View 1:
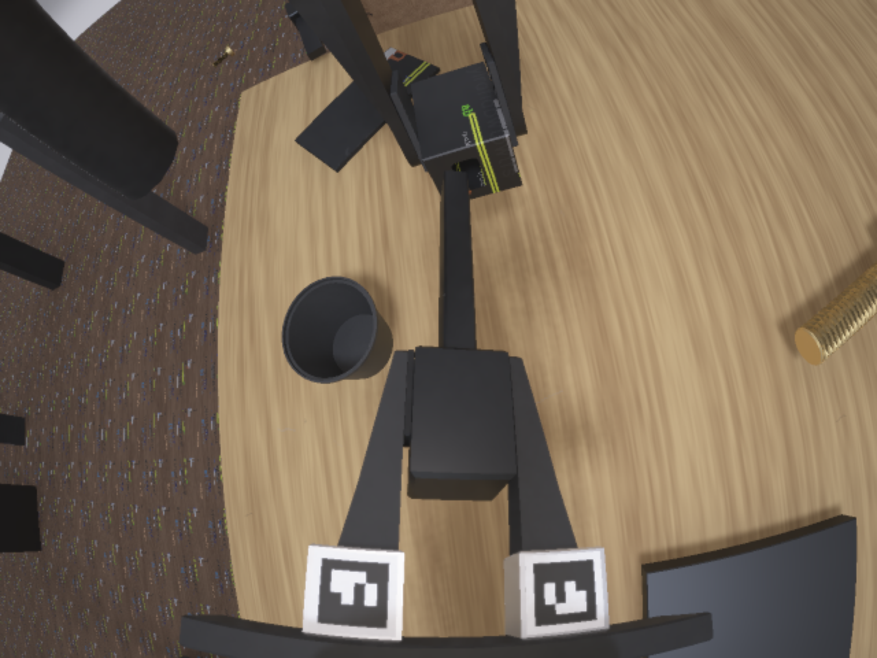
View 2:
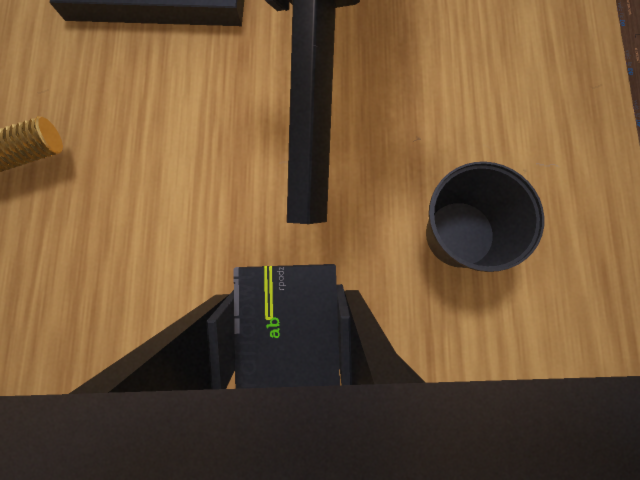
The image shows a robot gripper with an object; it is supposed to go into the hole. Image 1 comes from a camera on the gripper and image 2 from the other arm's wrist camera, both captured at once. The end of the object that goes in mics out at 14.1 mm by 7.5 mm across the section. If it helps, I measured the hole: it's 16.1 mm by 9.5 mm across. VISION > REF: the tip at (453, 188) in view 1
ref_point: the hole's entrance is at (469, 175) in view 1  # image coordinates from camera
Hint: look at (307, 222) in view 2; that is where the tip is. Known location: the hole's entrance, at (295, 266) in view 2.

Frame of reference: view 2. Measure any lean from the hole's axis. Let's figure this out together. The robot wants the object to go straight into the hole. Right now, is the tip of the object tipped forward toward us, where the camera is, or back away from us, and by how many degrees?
Back away from us, 12 degrees.
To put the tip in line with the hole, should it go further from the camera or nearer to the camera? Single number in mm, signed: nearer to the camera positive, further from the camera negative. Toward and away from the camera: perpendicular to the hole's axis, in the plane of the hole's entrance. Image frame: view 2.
-10.7
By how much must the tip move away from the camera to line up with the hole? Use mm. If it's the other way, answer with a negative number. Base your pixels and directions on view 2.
10.7
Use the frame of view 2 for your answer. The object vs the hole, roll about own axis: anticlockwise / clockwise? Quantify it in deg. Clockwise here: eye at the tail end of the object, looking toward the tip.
24° clockwise
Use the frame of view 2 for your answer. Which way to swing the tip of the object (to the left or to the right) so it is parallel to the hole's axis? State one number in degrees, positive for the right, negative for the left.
3
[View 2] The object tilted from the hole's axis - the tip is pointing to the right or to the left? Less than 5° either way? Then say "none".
none
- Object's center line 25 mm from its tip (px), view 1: (454, 244)
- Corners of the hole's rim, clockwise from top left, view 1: (450, 164), (477, 156), (487, 185), (462, 192)
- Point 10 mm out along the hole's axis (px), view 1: (474, 196)
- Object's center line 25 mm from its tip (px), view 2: (310, 138)
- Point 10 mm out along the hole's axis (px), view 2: (294, 236)
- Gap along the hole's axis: 13.0 mm
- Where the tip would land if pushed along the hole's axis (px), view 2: (308, 265)
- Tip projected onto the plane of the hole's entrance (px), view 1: (448, 160)
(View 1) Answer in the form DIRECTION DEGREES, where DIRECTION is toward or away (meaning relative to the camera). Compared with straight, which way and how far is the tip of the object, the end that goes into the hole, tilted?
away 12
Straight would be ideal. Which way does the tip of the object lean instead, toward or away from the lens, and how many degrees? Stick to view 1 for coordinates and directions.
Away from the lens, 12°
